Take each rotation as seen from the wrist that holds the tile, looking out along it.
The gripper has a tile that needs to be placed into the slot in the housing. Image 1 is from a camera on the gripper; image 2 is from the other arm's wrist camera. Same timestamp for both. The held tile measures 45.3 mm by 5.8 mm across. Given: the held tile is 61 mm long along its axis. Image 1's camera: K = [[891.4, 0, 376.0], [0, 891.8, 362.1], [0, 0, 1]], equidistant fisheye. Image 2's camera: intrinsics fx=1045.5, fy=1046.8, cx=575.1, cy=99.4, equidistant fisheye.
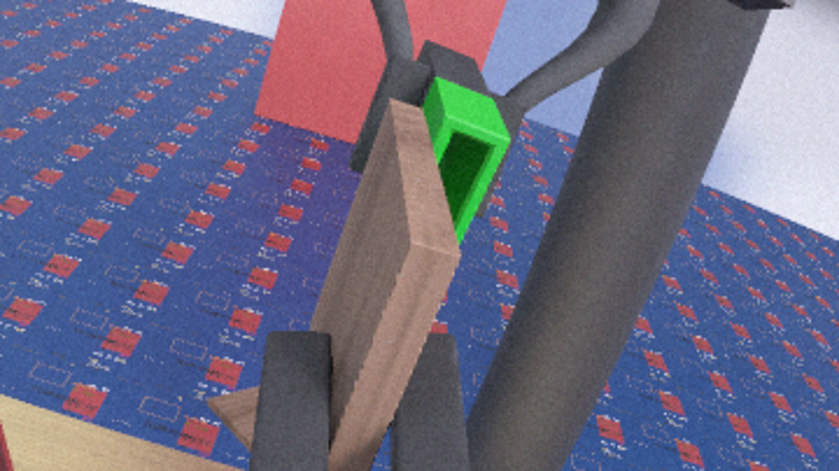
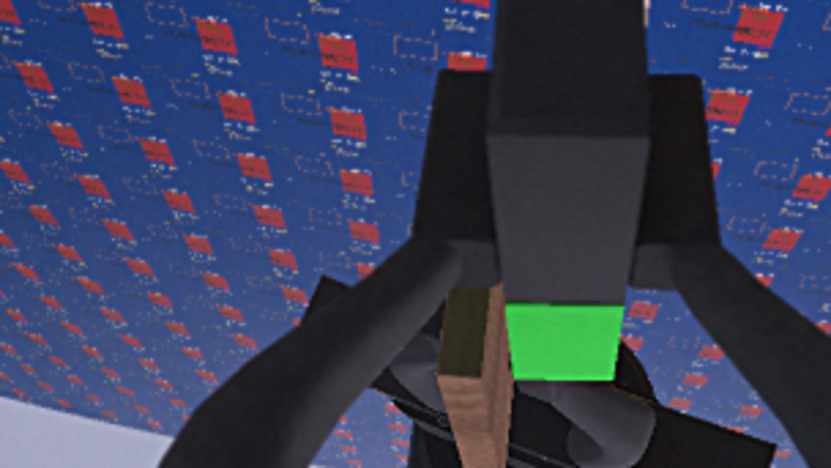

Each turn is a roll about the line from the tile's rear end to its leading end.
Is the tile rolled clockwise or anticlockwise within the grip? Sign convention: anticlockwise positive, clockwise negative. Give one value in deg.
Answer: -18

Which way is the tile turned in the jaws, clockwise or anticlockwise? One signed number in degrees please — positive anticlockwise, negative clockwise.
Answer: -18
